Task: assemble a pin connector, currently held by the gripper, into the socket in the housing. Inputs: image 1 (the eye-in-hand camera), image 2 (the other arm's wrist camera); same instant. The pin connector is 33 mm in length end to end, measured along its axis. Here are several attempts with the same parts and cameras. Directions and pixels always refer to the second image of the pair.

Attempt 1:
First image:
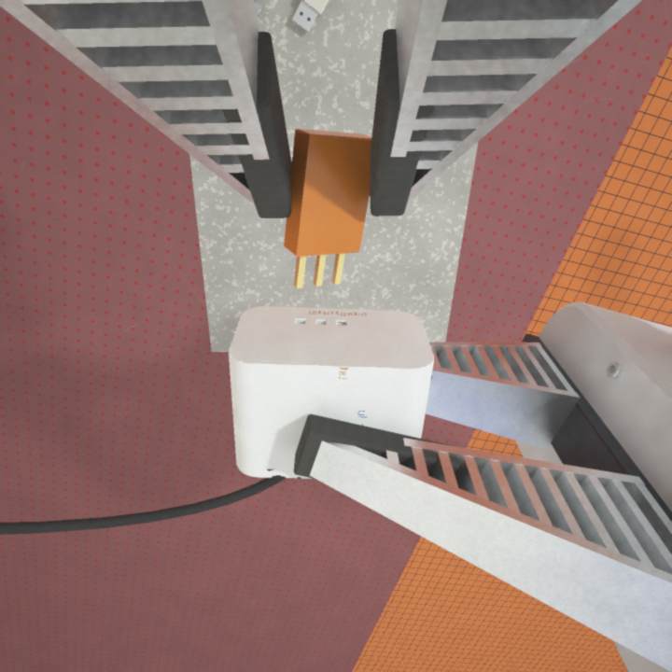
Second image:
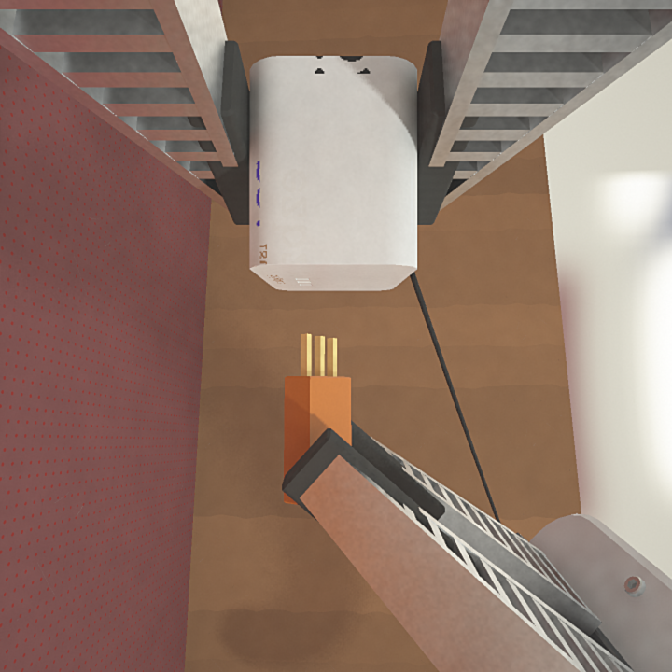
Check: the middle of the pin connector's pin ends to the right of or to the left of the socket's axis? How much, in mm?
right, 3.2 mm
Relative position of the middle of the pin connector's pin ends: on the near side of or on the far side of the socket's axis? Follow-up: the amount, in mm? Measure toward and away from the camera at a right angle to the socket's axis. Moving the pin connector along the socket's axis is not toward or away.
far side, 1.0 mm

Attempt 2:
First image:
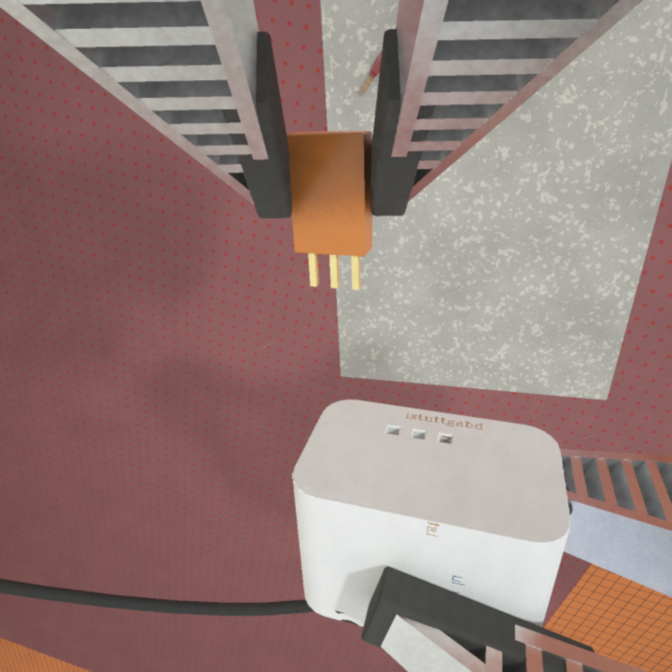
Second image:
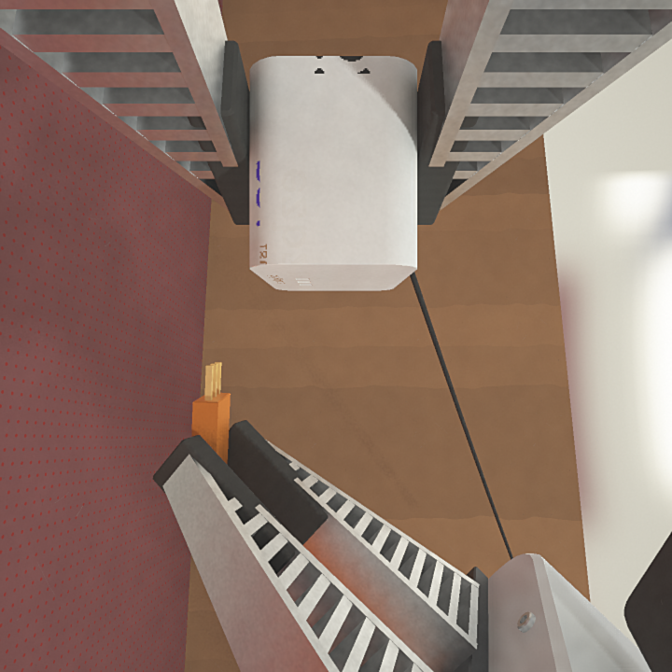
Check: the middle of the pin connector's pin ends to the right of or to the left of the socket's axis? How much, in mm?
left, 20.5 mm
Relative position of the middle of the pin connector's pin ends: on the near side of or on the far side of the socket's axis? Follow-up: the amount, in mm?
far side, 27.3 mm

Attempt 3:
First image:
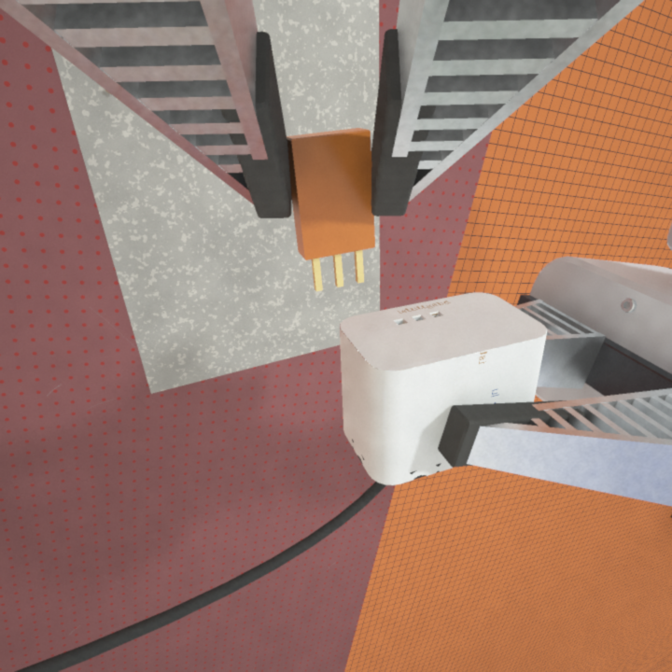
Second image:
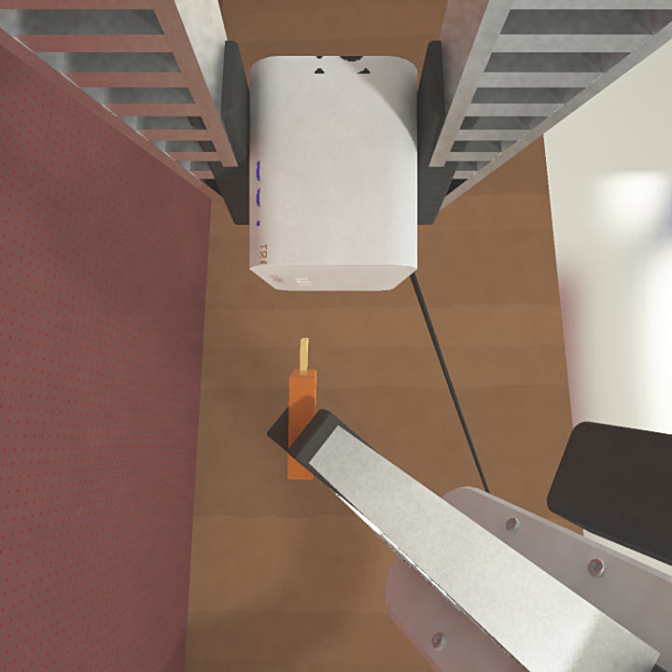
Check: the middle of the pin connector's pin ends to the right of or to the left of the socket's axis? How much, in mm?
right, 0.1 mm
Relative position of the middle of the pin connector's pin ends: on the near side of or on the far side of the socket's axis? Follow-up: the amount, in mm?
far side, 20.5 mm

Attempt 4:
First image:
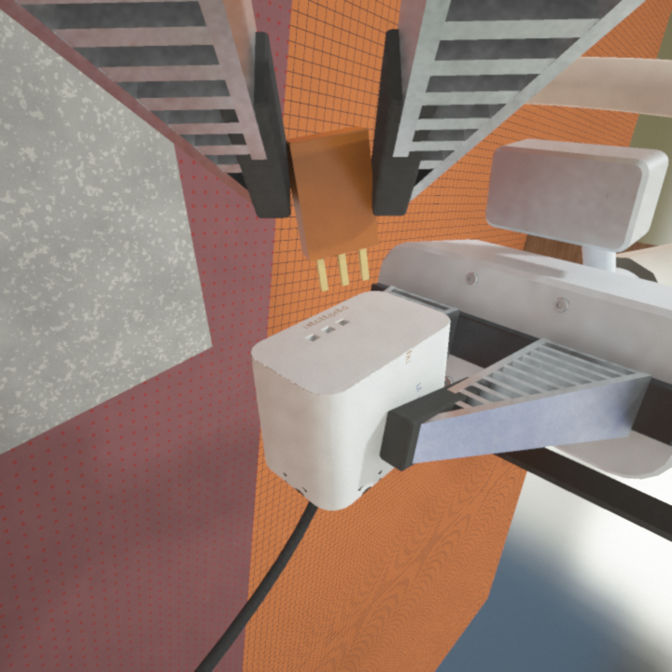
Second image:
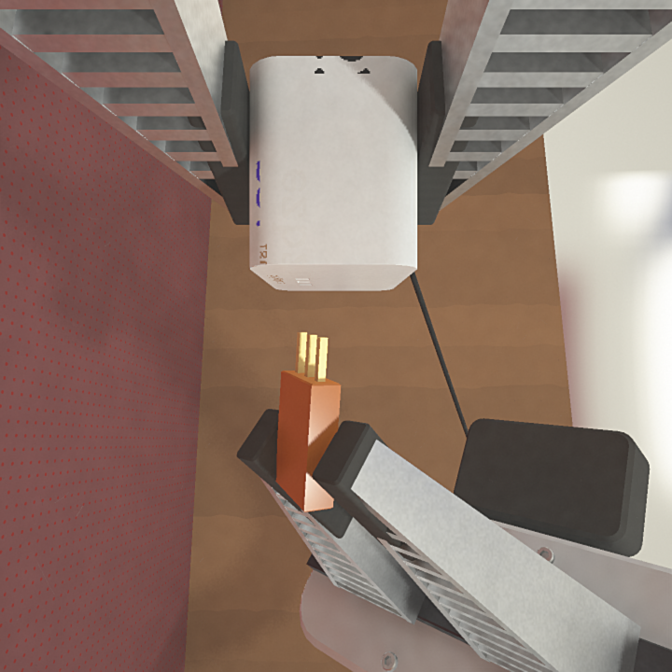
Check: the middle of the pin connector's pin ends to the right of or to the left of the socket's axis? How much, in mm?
right, 1.6 mm
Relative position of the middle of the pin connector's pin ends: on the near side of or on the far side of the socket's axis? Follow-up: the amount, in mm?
near side, 4.4 mm
